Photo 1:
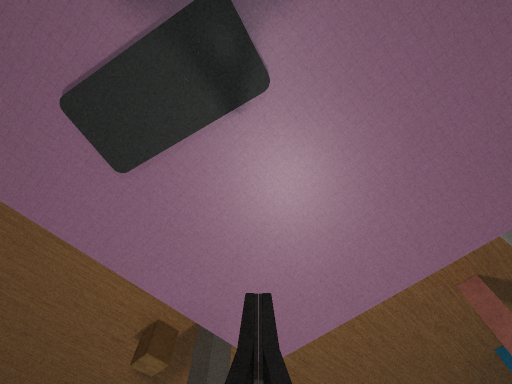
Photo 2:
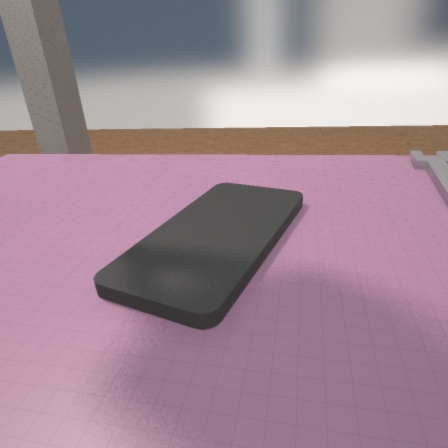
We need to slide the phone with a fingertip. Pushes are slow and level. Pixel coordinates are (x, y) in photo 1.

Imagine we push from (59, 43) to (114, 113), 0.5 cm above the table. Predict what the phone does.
It slides, and turns counterclockwise by about 25° (seen from above).
